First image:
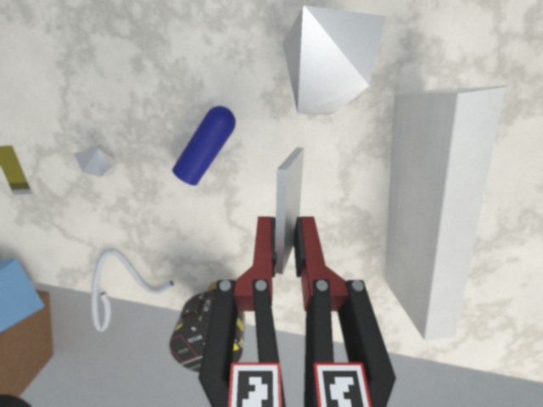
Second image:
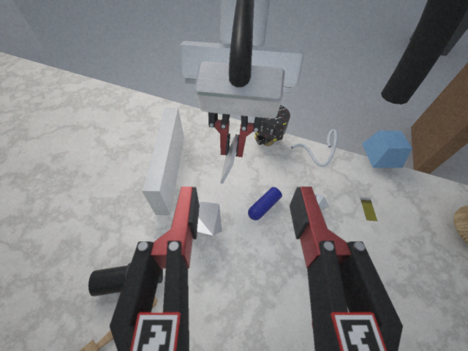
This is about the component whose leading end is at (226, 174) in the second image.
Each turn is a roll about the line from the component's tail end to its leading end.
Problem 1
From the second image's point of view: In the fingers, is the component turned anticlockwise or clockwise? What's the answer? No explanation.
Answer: Clockwise
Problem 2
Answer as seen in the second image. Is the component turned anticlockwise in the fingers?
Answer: No
